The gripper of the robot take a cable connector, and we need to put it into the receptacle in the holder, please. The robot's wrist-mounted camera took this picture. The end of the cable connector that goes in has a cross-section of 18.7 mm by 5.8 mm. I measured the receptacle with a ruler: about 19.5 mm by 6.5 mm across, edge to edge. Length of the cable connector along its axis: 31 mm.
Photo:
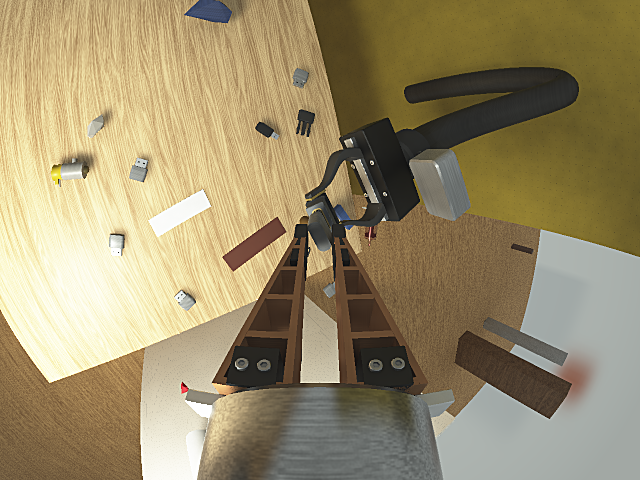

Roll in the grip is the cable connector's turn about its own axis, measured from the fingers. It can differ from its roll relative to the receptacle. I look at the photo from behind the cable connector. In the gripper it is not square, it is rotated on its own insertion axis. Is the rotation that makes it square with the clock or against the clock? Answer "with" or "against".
with

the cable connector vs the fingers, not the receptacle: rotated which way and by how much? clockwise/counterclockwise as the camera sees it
counterclockwise, 26°
